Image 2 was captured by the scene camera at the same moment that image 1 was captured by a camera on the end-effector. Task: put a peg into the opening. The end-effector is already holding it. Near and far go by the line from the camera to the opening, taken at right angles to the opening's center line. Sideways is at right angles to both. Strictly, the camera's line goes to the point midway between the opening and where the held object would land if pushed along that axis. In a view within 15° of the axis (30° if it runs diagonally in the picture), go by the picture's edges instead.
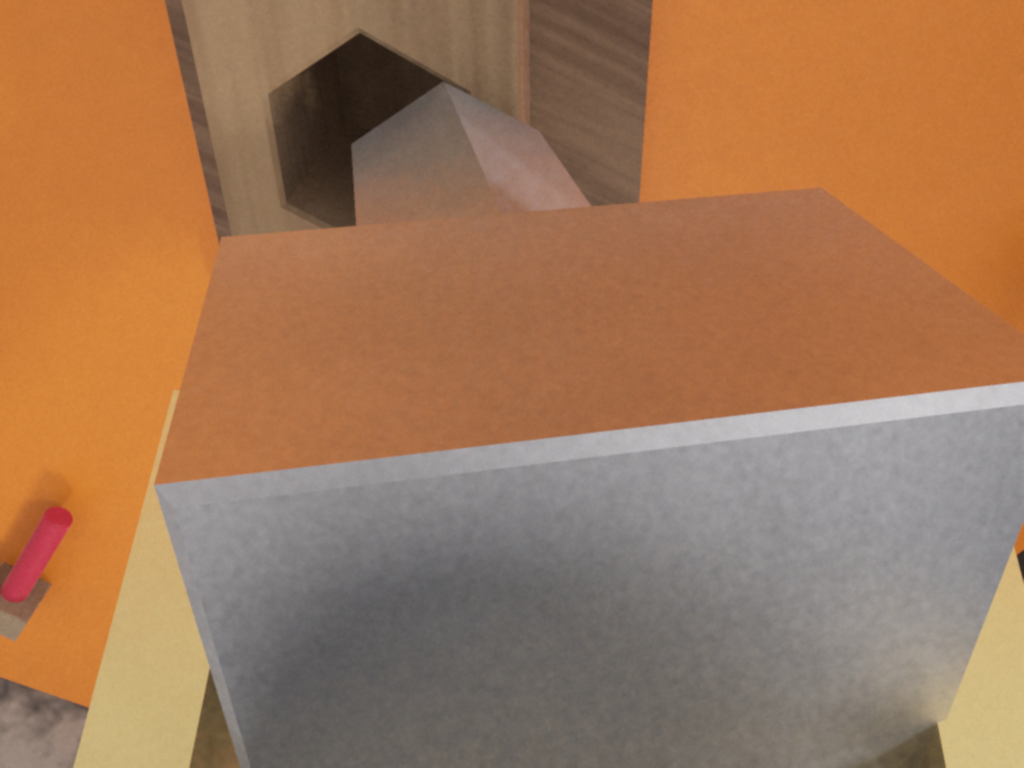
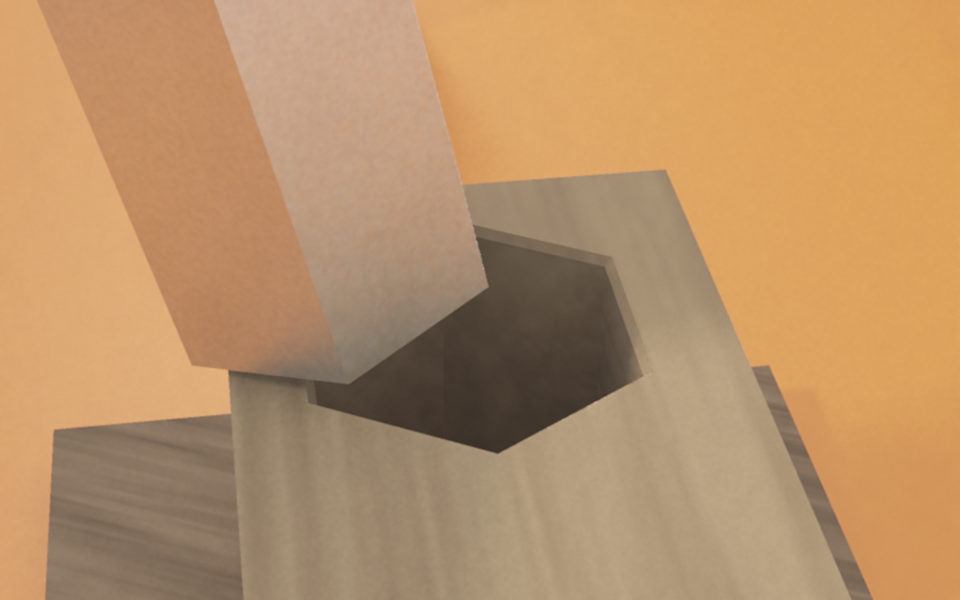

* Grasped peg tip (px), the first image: (449, 189)

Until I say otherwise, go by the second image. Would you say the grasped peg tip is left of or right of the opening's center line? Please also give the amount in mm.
Left, 16.0 mm

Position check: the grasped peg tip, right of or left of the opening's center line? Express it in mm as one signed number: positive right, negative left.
-16.0
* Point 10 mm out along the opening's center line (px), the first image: (361, 170)
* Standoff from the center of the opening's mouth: 5.4 mm
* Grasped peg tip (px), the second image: (331, 272)

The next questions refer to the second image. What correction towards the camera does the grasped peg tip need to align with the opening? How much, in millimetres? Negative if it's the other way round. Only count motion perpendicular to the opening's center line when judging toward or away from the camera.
3.9
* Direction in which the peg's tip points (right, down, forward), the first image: [-0.17, -0.53, 0.83]
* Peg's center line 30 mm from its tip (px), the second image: (260, 62)
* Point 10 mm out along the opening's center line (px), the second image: (468, 257)

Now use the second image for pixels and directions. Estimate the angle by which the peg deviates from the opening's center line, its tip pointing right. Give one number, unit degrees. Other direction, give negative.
13

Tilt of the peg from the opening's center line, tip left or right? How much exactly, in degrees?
Right, 13°
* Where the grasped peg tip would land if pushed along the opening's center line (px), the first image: (452, 179)
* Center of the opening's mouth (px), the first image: (371, 152)

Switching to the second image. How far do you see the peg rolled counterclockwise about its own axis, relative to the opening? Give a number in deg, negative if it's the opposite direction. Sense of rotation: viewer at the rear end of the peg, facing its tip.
0
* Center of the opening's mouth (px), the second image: (468, 326)
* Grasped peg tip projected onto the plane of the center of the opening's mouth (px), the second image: (333, 308)

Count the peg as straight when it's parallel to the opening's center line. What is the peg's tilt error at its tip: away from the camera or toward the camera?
The tip is off by 3° away from the camera.

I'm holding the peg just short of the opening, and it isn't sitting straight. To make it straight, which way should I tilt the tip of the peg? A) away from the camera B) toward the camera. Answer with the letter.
B
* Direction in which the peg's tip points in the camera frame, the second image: [0.21, 0.74, 0.63]

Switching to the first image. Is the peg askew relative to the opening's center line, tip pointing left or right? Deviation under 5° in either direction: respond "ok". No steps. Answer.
Left

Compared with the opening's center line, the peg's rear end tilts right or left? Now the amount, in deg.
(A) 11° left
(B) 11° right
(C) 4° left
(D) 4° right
B
